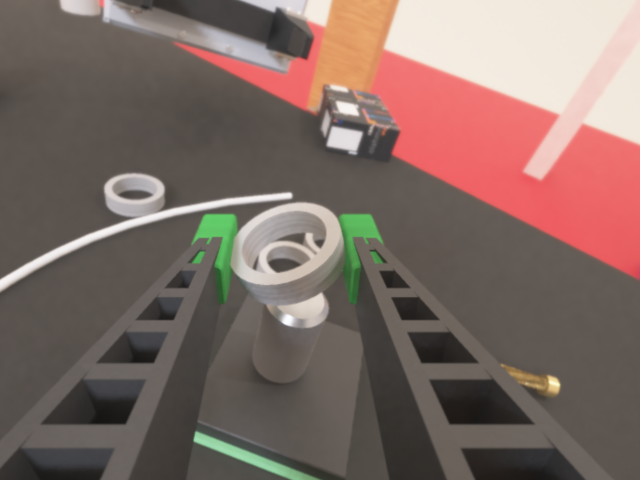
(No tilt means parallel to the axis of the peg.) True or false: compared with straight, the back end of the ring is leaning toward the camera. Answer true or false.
true
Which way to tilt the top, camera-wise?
Away from the camera.
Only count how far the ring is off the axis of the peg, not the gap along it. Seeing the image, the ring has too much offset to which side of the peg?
The left
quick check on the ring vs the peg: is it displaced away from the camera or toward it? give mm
toward the camera, 3 mm
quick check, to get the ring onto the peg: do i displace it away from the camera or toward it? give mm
away from the camera, 3 mm
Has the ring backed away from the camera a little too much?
No
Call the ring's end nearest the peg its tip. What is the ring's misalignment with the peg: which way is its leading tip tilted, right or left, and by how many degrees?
Right, 26 degrees
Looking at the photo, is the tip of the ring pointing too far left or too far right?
It's pointing too far right.
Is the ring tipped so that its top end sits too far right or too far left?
left
